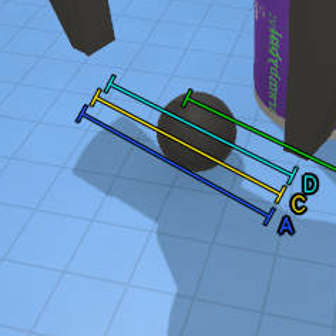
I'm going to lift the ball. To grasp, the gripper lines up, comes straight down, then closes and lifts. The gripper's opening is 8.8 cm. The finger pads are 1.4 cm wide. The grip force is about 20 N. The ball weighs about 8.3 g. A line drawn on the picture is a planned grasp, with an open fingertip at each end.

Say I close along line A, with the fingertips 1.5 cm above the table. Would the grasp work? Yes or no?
No
